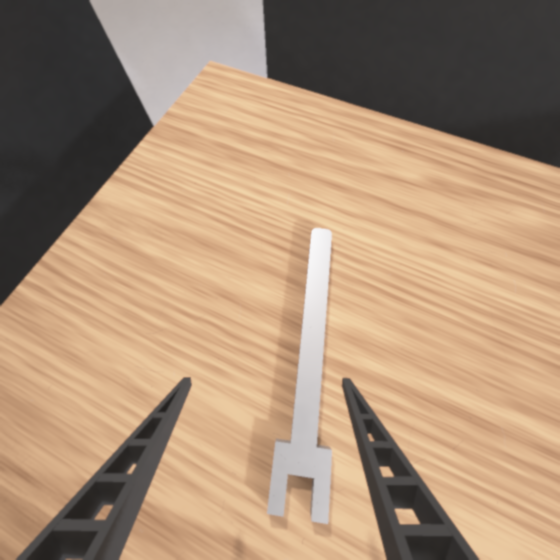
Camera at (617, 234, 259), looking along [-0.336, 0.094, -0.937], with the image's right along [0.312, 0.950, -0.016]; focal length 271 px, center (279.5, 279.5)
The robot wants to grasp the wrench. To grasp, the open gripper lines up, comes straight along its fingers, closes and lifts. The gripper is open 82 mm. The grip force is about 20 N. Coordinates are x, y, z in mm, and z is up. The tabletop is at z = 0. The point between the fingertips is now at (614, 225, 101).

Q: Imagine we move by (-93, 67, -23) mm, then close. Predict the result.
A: The fingers miss it, and close on air.

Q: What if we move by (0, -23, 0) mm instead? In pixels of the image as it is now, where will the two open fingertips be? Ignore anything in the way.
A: (150, 395) and (302, 396)

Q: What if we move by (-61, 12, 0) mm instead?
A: (191, 275) and (322, 275)
